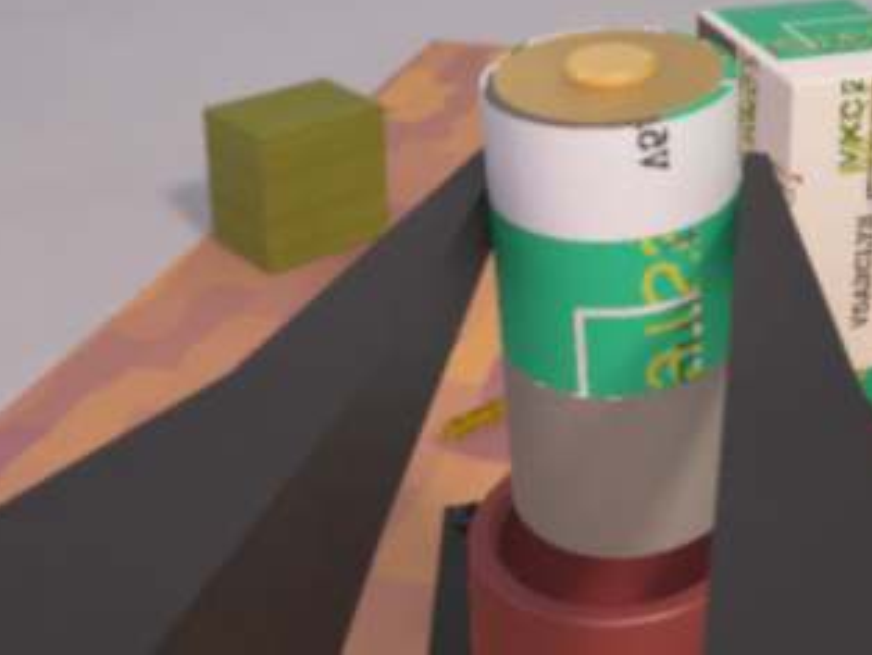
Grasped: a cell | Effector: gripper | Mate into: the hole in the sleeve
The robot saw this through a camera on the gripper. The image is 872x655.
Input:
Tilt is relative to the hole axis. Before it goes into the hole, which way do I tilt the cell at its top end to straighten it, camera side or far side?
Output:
Far side

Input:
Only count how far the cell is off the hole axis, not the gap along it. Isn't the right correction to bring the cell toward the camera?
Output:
No

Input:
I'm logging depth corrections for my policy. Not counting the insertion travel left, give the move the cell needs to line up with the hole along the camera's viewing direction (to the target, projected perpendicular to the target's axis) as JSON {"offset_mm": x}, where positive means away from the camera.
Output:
{"offset_mm": 9}

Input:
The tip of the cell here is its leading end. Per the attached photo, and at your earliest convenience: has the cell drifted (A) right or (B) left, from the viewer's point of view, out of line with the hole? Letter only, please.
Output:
A

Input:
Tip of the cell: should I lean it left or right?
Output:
Left.

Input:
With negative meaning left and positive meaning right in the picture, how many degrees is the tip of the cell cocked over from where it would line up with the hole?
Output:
3°
